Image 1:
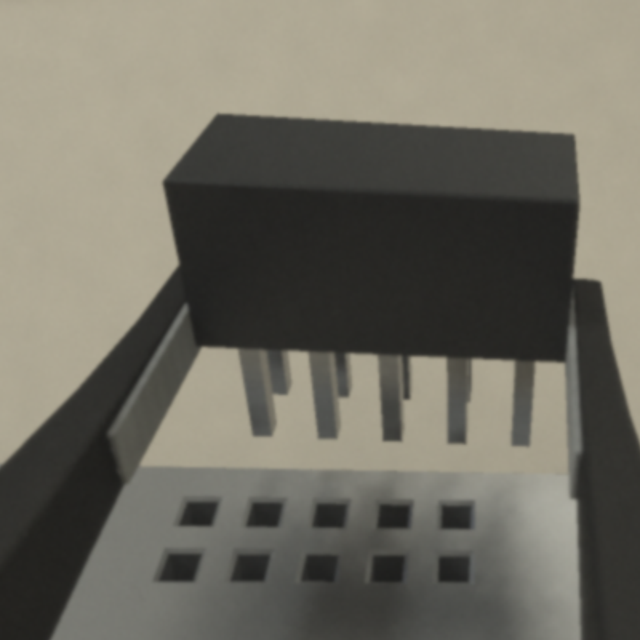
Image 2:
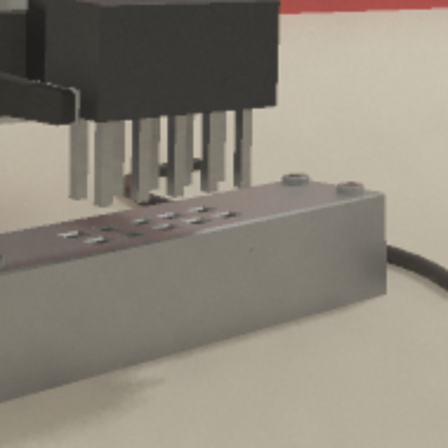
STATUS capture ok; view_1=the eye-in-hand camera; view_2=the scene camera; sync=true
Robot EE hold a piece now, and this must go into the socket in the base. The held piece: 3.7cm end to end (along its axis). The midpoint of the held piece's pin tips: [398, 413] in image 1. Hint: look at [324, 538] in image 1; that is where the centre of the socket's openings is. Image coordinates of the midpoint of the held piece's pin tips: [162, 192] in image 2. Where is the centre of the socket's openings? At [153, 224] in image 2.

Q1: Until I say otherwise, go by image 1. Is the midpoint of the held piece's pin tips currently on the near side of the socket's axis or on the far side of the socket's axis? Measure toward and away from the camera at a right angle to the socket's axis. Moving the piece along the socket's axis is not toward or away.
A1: far side

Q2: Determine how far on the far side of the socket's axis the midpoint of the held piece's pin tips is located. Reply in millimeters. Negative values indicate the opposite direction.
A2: 11.4

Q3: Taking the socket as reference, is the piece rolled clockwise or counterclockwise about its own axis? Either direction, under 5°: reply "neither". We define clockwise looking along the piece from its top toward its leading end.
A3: neither

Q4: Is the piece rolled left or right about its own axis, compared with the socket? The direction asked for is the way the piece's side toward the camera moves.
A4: left

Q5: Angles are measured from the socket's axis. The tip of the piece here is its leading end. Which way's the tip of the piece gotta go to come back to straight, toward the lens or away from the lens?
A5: Away

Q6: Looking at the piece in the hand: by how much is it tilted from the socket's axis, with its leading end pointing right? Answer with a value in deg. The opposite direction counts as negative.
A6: 1
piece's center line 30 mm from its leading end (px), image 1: [389, 209]
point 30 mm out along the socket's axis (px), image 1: [307, 350]
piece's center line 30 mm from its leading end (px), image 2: [165, 34]
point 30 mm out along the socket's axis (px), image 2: [150, 74]
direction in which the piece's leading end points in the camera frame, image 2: [-0.04, 0.99, 0.11]
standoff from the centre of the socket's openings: 9.1 mm
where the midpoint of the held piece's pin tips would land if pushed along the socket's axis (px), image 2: [163, 240]
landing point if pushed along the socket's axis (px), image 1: [398, 462]
